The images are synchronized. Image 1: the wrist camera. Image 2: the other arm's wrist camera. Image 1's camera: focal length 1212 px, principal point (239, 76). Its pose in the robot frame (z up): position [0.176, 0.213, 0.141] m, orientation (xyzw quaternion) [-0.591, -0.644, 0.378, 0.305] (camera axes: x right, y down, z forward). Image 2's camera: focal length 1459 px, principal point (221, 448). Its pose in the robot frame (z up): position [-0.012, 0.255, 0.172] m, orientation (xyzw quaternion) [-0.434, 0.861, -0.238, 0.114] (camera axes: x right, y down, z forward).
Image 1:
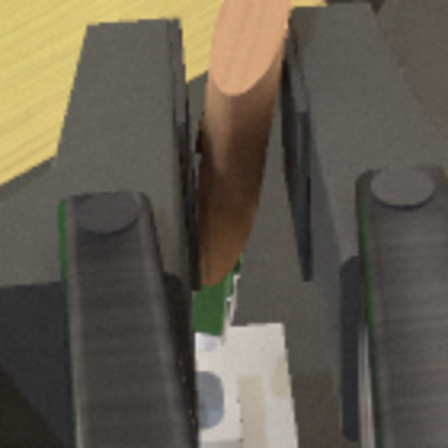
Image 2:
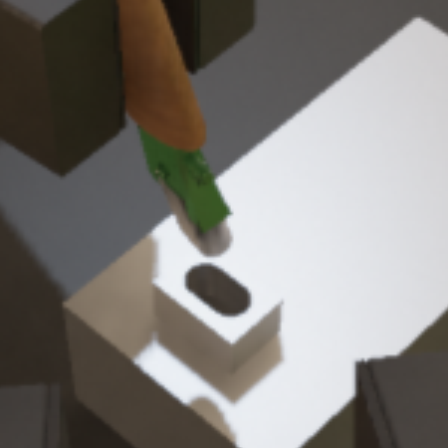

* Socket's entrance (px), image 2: (217, 289)
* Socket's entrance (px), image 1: (201, 399)
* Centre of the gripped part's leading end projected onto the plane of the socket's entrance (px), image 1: (218, 397)
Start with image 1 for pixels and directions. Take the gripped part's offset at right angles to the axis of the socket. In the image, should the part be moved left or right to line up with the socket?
Left
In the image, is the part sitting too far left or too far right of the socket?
Right
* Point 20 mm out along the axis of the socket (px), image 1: (189, 275)
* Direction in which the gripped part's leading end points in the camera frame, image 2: [0.25, 0.55, 0.80]
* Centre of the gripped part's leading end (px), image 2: (206, 234)
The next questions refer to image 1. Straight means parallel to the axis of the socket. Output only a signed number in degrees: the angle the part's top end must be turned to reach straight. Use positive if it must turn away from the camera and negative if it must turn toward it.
14
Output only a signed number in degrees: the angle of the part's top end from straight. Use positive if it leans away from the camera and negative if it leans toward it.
-14
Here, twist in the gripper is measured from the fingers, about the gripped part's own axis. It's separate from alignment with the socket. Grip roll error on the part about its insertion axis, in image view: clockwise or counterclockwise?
clockwise
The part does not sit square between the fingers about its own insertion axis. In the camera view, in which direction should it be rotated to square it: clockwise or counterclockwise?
Counterclockwise
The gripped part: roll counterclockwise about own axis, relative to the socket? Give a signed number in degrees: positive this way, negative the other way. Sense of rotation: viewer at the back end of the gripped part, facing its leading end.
-15
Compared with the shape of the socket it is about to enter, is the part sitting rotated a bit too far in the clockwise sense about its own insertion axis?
Yes
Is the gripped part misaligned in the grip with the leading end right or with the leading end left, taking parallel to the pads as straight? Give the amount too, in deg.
7° left
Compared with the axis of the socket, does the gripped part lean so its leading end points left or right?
Left
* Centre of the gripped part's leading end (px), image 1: (212, 322)
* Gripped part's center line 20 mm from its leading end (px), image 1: (226, 216)
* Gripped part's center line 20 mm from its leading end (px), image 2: (156, 104)
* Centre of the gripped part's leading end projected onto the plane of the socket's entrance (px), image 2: (206, 300)
